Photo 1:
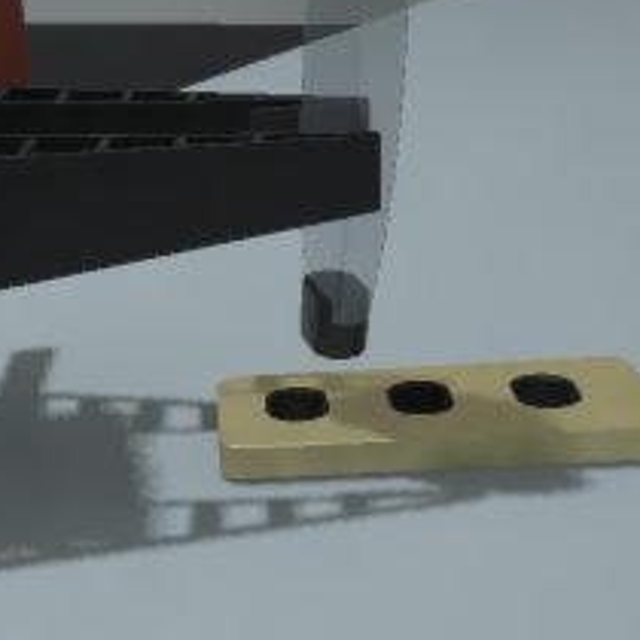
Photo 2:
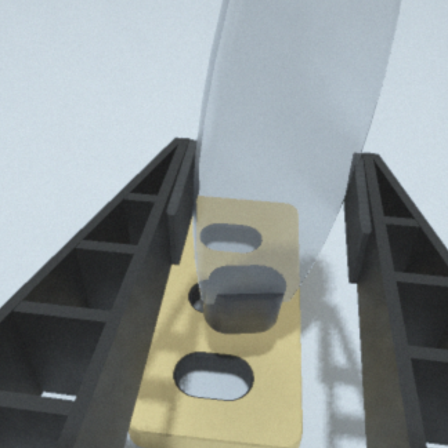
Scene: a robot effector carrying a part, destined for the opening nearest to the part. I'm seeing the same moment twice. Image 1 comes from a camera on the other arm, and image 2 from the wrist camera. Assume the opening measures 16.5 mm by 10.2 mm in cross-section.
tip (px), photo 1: (332, 341)
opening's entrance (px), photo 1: (296, 404)
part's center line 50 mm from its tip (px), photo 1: (353, 54)
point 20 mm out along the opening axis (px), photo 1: (295, 300)
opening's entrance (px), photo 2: (213, 375)
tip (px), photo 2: (239, 316)
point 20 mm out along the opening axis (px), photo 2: (215, 317)
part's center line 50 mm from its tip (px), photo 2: (288, 106)
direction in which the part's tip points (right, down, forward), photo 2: [-0.13, 0.80, 0.58]
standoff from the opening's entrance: 1.33 cm
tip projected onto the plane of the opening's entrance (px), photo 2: (236, 353)
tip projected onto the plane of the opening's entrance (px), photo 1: (332, 411)
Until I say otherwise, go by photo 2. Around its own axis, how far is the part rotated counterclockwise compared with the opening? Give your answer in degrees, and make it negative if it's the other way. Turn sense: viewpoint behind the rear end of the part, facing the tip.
+15
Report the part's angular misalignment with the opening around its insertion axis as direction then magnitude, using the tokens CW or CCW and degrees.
CCW 15
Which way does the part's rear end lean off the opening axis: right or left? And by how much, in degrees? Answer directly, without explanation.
right, 6 deg
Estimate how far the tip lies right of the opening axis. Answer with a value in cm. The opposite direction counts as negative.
+0.49
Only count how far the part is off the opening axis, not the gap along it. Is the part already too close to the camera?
No
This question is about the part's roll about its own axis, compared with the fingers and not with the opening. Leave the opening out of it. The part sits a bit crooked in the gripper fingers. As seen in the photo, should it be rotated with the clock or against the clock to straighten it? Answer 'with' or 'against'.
with
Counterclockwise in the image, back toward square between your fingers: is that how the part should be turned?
No
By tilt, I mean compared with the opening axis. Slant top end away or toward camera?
toward
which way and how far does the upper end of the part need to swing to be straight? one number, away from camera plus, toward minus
-3°
